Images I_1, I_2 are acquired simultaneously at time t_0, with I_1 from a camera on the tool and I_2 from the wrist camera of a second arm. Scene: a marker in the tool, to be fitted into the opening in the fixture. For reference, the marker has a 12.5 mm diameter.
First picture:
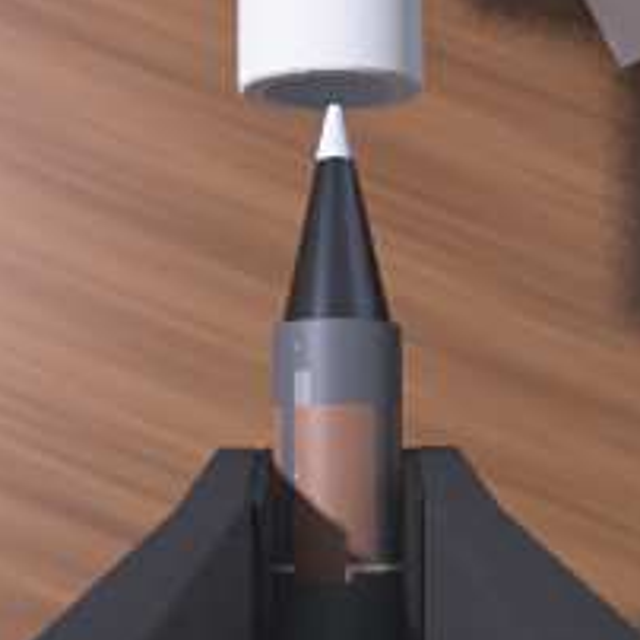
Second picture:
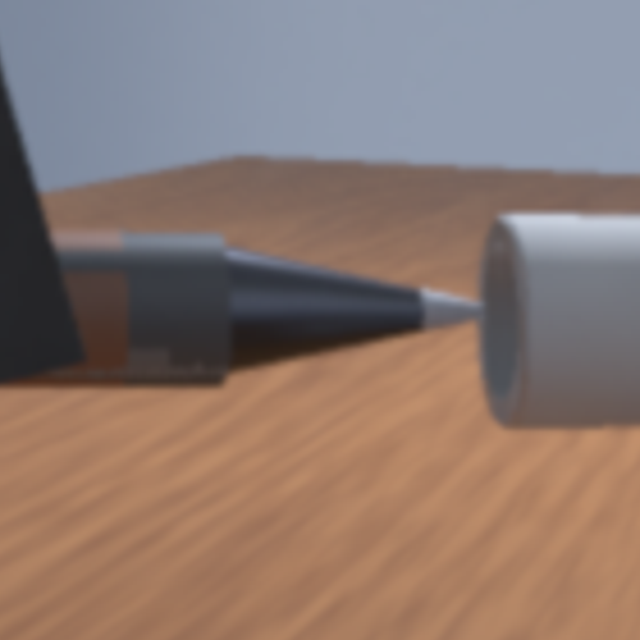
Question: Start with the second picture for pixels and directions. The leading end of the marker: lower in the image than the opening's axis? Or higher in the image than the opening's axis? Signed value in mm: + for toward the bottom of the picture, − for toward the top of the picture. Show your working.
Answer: Leading end at [483, 311], opening at [499, 322]
Gap along the axis ≈ 1.5 mm
Pushed straight in, it lands at [501, 311]
Its miss has a component of 10.9 px toward the top of the picture
Scale that way ≈ 11.89 px/mm
Offset = 10.9 / 11.89 = 0.9 mm
Final answer: -0.9
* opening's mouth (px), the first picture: [330, 93]
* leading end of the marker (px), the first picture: [335, 106]
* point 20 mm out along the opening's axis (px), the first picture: [332, 295]
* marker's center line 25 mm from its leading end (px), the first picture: [337, 362]
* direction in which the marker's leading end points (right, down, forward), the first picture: [-0.01, -0.99, 0.13]
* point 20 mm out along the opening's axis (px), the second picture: [259, 321]
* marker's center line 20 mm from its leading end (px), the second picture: [240, 310]
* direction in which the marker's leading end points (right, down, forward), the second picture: [0.93, -0.03, 0.38]
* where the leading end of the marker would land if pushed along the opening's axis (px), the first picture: [335, 90]
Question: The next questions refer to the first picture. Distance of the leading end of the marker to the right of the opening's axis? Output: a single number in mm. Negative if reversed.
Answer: 0.4
